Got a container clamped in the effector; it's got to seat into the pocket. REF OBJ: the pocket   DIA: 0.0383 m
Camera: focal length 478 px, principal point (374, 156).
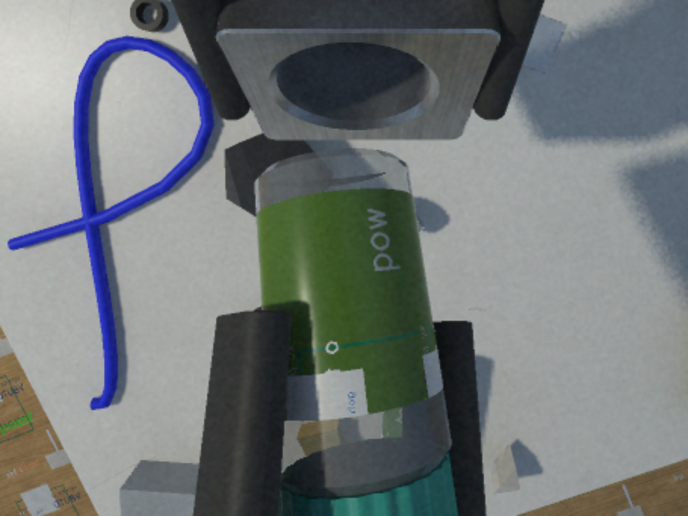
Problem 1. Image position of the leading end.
(332, 170)
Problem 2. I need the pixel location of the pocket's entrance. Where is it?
(354, 93)
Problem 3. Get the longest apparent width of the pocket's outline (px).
155 px
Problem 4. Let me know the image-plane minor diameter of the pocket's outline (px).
79 px
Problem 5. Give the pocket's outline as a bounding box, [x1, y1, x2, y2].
[276, 48, 431, 126]
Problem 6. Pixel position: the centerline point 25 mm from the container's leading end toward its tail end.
(344, 283)
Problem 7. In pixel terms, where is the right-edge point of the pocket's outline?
(430, 96)
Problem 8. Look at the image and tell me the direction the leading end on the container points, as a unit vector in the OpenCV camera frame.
[-0.13, -0.95, 0.28]
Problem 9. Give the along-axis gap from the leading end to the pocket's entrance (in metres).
0.0215 m
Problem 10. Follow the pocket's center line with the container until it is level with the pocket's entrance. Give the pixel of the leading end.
(335, 87)
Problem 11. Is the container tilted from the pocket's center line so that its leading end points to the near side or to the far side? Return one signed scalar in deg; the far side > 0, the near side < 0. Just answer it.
-5.2
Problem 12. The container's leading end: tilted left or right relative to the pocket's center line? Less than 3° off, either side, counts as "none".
left
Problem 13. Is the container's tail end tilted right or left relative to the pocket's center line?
right
